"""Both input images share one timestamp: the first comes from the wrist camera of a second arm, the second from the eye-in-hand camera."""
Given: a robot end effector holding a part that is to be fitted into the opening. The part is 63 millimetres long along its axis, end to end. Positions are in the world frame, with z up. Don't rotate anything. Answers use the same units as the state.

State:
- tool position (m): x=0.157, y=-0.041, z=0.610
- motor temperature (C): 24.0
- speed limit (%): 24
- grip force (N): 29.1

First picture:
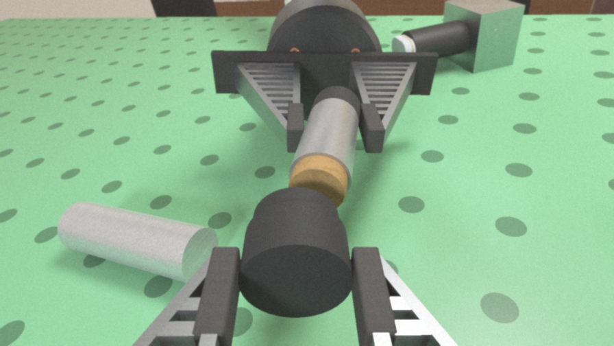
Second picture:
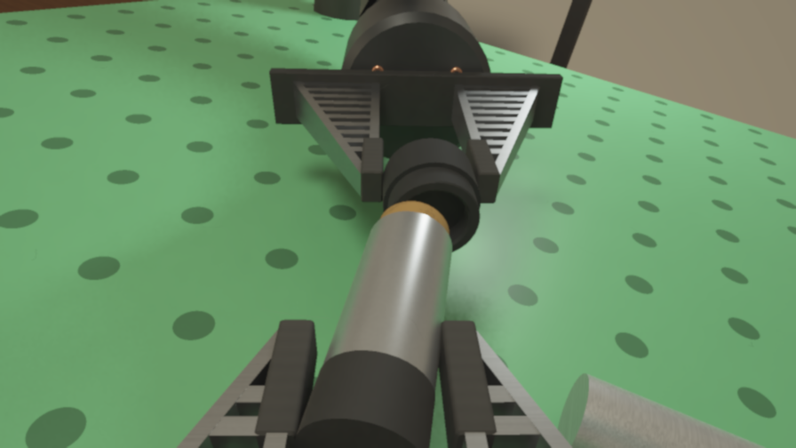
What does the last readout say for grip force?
29.1 N
